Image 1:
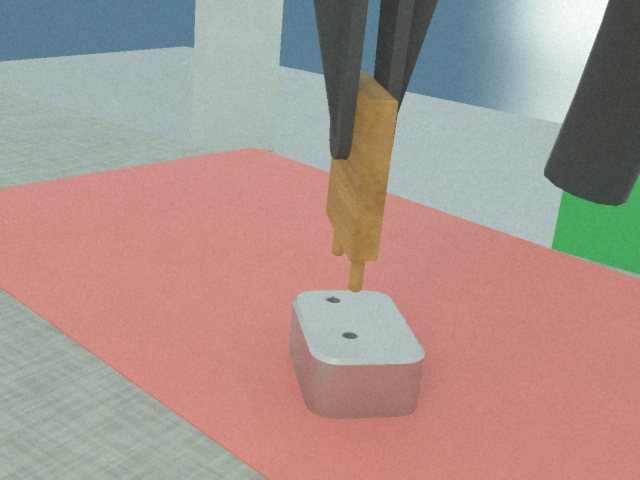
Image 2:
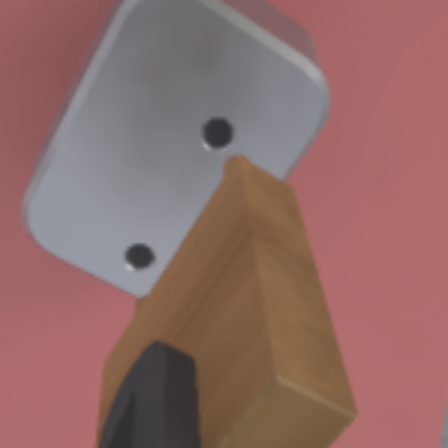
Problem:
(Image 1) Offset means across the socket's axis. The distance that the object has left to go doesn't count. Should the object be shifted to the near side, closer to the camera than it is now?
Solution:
No
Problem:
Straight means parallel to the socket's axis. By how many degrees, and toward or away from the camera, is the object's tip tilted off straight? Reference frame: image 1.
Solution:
3 degrees, away from the camera.
